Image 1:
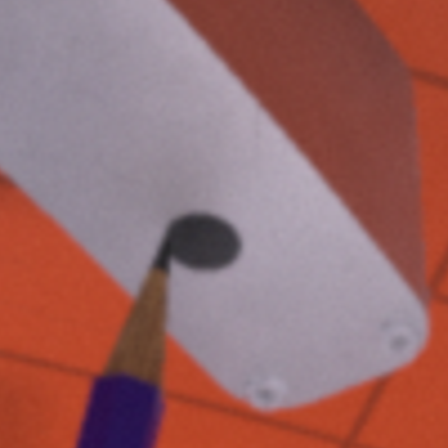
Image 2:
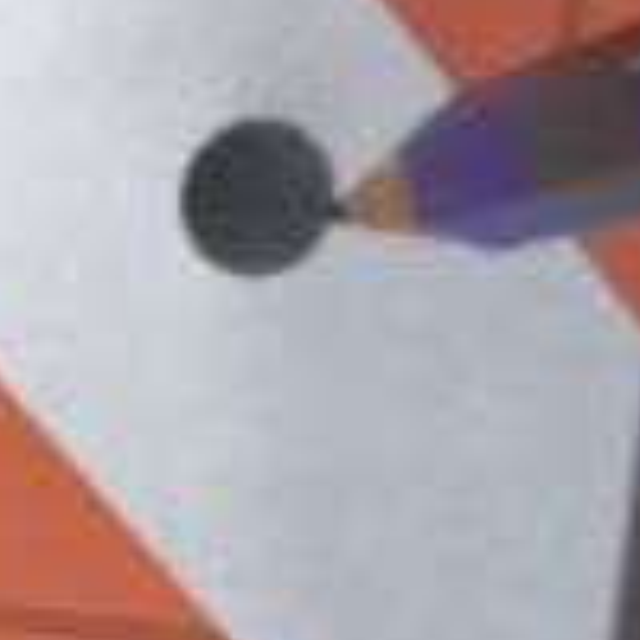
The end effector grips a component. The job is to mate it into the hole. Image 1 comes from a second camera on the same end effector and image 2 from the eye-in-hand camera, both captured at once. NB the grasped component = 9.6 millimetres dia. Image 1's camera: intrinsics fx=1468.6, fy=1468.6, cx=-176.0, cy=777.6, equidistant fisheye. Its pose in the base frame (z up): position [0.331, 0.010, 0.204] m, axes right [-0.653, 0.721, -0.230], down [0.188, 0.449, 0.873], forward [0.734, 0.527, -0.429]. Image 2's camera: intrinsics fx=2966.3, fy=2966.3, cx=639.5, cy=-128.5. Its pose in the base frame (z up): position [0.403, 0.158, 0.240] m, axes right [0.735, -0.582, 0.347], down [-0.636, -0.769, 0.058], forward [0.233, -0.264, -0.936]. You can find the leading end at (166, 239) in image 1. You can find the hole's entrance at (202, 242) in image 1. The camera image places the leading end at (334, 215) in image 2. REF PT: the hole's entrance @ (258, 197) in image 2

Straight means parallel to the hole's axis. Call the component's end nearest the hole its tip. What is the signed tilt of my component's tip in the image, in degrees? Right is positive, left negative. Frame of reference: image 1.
5.4°
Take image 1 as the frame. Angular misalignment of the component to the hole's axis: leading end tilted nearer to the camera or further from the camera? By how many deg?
nearer, 15.8 deg
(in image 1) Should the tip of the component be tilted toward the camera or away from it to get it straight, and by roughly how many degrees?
Away from the camera, 15.8°
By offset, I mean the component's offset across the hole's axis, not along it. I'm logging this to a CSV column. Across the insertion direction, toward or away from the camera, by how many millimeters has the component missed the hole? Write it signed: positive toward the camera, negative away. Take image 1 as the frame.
1
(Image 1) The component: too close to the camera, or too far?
Too close
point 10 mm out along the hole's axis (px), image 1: (197, 294)
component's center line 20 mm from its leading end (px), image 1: (134, 370)
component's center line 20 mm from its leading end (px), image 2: (454, 177)
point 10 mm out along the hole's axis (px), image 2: (296, 224)
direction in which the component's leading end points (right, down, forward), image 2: [-0.44, 0.21, 0.87]
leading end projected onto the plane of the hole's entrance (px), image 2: (328, 211)
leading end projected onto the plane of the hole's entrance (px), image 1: (167, 232)
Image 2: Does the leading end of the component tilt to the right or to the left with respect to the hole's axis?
left
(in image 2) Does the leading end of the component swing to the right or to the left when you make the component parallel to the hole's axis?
right
